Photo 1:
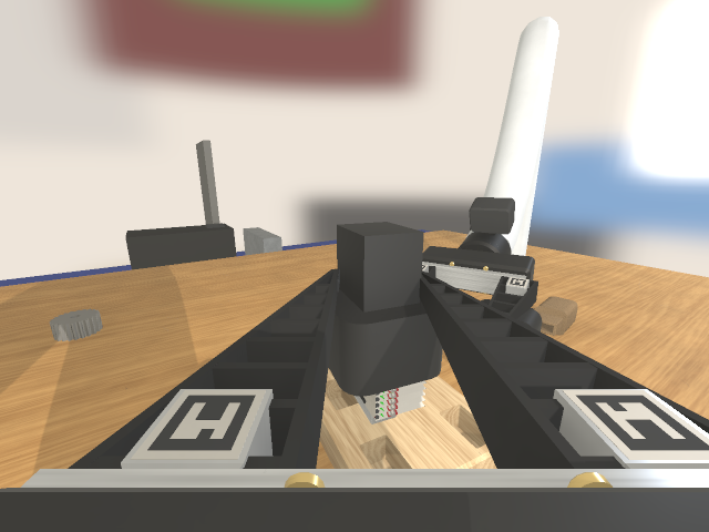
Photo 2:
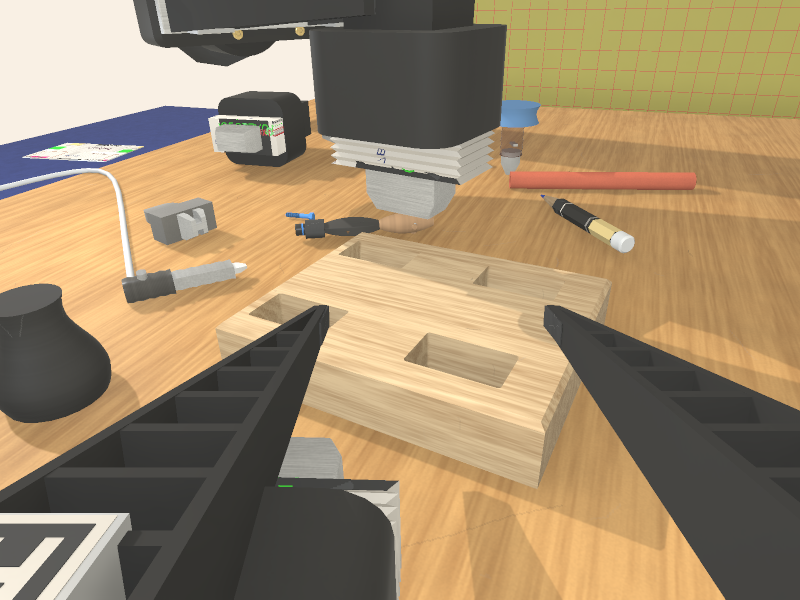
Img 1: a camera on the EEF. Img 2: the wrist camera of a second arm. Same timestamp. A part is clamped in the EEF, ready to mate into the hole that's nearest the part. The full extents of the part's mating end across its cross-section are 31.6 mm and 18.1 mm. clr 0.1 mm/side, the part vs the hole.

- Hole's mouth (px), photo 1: (387, 460)
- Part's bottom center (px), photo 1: (373, 405)
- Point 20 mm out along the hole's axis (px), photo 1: (388, 430)
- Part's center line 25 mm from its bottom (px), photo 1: (374, 366)
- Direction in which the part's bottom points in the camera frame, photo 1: [0.00, 0.96, 0.27]
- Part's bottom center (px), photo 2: (410, 208)
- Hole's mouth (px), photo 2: (379, 253)
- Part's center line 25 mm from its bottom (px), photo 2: (410, 146)
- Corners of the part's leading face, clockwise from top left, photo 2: (375, 208), (395, 198), (446, 208), (428, 219)
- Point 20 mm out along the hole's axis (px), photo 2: (377, 209)
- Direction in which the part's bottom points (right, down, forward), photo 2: [0.02, 0.88, 0.48]
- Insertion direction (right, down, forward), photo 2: [0.02, 0.88, 0.48]
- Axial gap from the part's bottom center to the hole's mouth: 23.1 mm
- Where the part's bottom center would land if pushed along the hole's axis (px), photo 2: (411, 260)
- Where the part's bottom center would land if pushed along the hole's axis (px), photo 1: (373, 439)
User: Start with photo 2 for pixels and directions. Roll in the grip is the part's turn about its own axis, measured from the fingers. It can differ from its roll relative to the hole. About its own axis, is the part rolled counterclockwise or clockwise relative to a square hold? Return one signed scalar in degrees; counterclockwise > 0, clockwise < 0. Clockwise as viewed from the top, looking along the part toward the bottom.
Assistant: 22
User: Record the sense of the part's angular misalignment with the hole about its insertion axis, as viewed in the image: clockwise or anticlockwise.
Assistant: clockwise
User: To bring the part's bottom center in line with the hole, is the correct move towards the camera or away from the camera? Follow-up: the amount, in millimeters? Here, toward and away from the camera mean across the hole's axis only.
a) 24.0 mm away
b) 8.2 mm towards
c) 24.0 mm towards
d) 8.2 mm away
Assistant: d
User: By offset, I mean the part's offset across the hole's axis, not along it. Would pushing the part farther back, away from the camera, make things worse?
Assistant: No
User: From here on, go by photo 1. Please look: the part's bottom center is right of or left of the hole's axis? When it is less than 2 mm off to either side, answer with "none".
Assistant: Left
